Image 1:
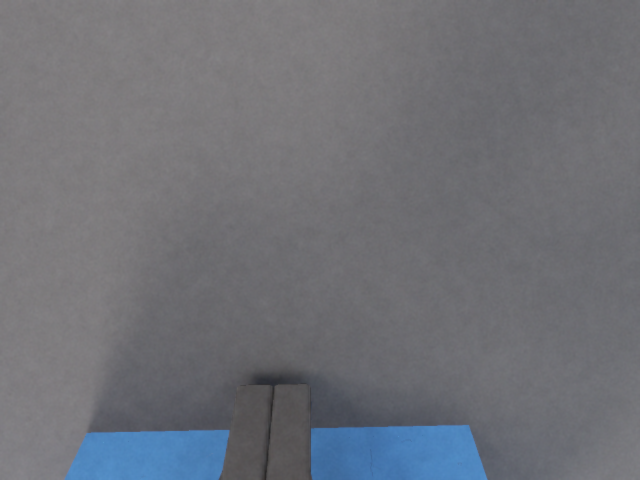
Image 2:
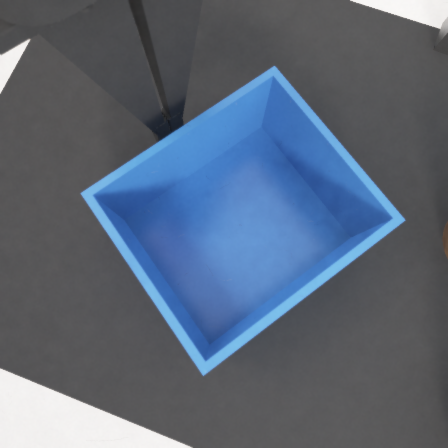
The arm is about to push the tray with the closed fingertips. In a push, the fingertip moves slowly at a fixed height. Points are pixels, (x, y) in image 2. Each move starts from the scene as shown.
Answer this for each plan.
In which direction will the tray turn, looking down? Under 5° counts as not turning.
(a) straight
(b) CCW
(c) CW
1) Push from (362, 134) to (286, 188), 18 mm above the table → a
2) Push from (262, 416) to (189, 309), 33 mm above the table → c
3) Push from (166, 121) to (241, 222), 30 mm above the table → a
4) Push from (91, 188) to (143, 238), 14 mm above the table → b
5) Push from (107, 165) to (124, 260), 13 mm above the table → b
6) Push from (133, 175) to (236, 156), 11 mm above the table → c
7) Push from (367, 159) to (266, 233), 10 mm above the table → c
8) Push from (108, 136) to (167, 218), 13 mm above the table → b
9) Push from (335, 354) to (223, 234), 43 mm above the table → c
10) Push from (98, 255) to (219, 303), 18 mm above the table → b
